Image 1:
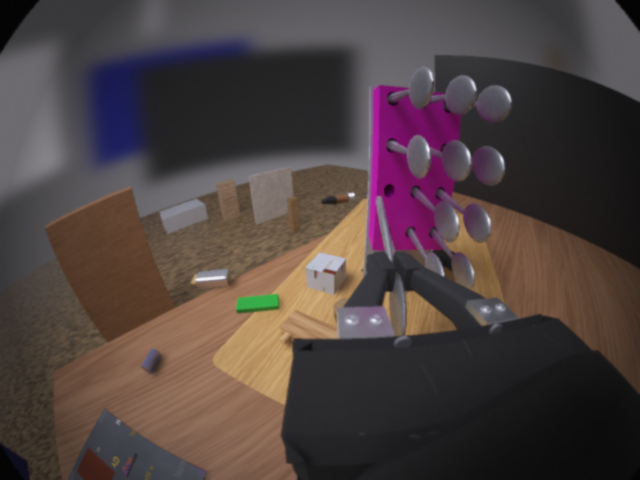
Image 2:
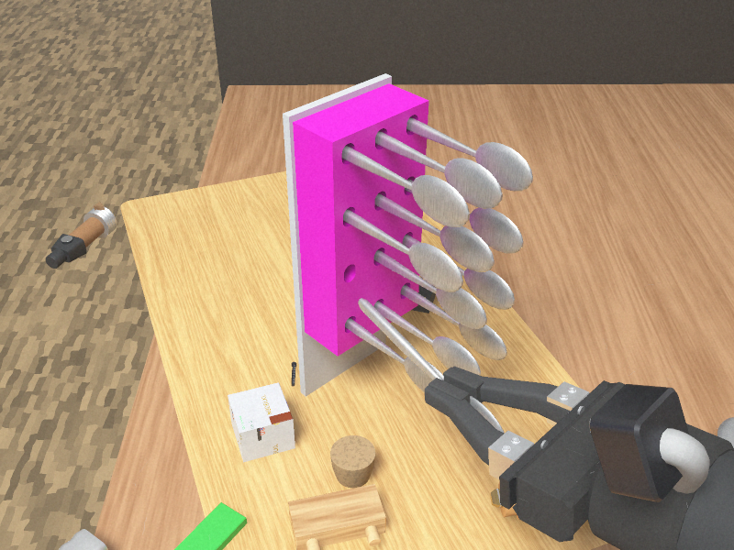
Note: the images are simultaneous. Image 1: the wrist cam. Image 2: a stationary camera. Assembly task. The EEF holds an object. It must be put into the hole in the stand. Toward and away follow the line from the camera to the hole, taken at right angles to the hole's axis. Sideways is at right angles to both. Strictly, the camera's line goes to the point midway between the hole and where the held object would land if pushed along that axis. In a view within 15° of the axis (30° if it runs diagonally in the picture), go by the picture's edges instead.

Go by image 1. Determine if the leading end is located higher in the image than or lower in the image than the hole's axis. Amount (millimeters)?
0 mm
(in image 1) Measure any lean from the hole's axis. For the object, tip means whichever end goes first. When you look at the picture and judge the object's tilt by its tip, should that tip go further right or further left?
The tip should go further left.
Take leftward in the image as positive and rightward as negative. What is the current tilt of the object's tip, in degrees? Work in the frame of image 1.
-2°
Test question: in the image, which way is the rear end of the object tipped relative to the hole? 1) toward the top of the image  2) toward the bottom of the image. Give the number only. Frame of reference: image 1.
2
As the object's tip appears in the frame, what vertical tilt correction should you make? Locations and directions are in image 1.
Tip tilted down
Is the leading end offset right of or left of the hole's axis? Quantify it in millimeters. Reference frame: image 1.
left, 15 mm
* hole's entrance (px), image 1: (389, 190)
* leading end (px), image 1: (378, 198)
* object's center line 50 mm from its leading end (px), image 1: (386, 235)
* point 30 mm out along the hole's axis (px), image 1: (396, 200)
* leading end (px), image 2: (360, 300)
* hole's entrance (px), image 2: (349, 273)
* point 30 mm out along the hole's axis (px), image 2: (381, 293)
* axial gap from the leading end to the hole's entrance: 26 mm
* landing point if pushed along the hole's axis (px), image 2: (332, 282)
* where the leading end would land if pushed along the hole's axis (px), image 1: (374, 190)
